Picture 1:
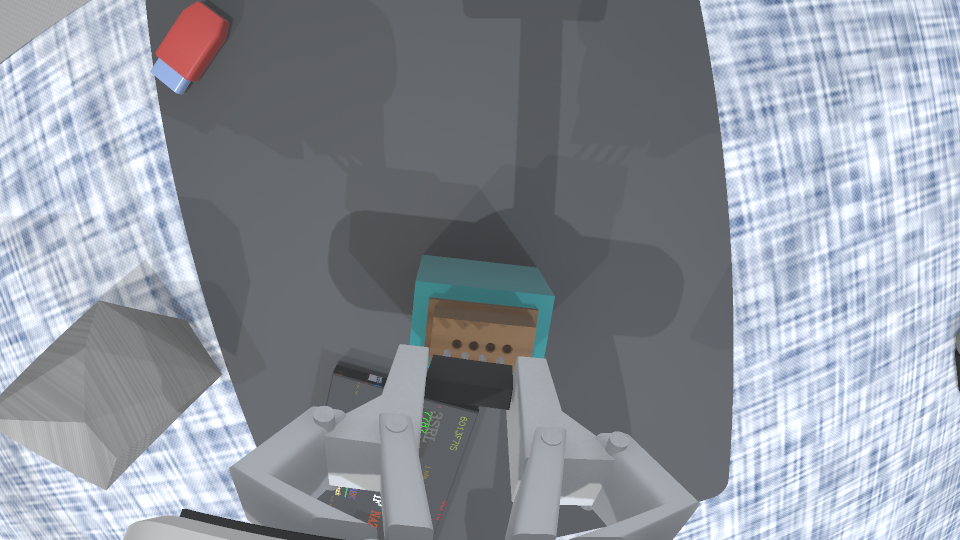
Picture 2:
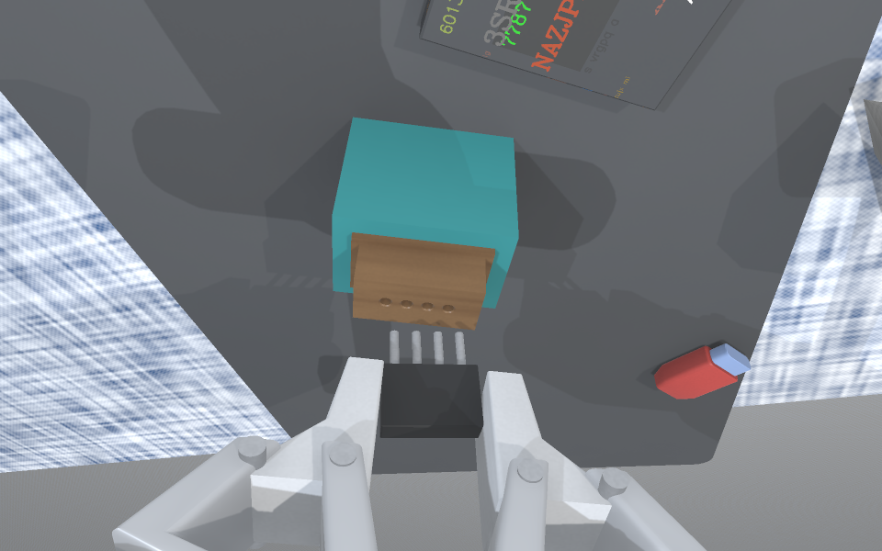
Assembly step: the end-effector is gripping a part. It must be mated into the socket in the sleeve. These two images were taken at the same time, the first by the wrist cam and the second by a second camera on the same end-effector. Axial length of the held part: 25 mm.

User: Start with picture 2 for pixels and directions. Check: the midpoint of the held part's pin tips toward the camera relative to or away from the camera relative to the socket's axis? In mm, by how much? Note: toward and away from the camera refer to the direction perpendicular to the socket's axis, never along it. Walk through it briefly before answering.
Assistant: Picture 2: leading end at (426, 333), socket at (417, 305)
Picture 1: leading end at (473, 356), socket at (482, 346)
Let g be the gap along the axis, d the offset away from picture 2's camera, and s the offset to the right in picture 2
s ≈ 2.8 mm
In picture 2 it looks 6.3 mm out along the axis: 0.81 g + 0.59 d - 0.01 s = 6.3
In picture 1 it looks 2.4 mm out along the axis: 0.39 g - 0.91 d - 0.17 s = 2.4
Solving: g = 7.7 mm, d = 0.1 mm
So: 0.1 mm away
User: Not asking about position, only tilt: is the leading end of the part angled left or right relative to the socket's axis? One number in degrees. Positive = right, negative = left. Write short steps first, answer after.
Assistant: Leading end at (426, 333)
20 mm back along its center line: (430, 412)
If it were straight, that would be at (421, 411)
The difference has a component of 8.9 px right
At about 4.67 px/mm, that's 8.9 / 4.67 = 1.9 mm
Its back end leans asin(1.9 / 20) = 5° that way, so its leading end points left
So: -5
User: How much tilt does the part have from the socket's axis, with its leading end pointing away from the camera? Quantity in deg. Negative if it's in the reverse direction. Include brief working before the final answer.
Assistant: Leading end at (426, 333)
20 mm back along its center line: (430, 412)
If it were straight, that would be at (421, 411)
The difference has a component of 0.7 px away from the camera
At about 2.14 px/mm, that's 0.7 / 2.14 = 0.3 mm
Its back end leans asin(0.3 / 20) = 1° that way, so its leading end points toward the camera
So: -1
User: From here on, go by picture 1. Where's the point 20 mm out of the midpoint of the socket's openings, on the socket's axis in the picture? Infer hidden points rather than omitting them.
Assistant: (485, 375)
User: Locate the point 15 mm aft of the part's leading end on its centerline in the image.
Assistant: (470, 378)
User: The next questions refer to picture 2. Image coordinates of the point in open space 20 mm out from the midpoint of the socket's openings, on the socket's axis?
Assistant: (411, 378)
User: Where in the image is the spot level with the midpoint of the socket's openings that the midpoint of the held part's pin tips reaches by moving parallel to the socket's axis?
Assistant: (428, 306)
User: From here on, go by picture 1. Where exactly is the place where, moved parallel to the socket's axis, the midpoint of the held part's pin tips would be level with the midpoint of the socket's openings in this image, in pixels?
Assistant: (472, 346)
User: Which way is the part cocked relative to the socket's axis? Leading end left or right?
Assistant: Right
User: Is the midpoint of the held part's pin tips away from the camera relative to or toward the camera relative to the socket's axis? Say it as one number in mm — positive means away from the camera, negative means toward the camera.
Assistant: -0.6
